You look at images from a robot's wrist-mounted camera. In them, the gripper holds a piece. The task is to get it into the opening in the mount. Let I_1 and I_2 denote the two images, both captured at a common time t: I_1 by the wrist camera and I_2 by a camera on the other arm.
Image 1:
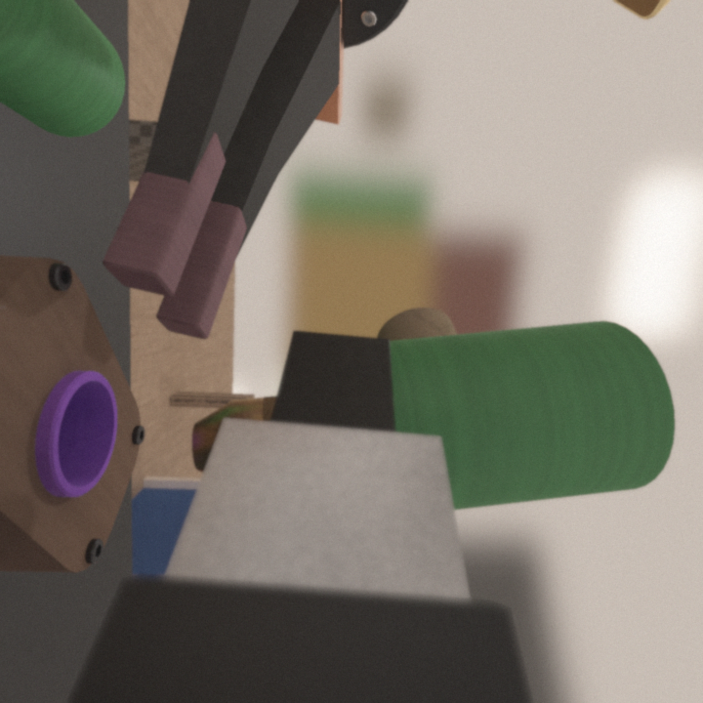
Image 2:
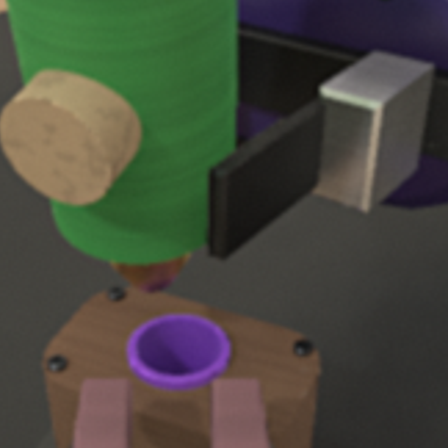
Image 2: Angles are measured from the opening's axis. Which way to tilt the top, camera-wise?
Away from the camera.

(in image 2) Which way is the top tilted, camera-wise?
Toward the camera.

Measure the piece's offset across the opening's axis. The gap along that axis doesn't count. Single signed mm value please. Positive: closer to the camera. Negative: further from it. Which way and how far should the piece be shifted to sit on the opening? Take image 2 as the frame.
1.5

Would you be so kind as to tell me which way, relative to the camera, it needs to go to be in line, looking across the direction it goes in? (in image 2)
Toward the camera
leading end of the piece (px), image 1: (197, 446)
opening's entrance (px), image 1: (89, 432)
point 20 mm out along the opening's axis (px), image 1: (199, 436)
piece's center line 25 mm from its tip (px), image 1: (323, 433)
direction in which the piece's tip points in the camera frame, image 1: [-0.99, 0.08, -0.13]
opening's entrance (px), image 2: (178, 346)
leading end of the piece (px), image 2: (152, 276)
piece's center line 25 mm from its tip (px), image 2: (142, 183)
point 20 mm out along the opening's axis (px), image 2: (176, 274)
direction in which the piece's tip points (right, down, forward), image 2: [0.06, 0.65, 0.76]
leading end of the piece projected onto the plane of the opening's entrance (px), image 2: (155, 342)
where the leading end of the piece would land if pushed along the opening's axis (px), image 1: (101, 443)
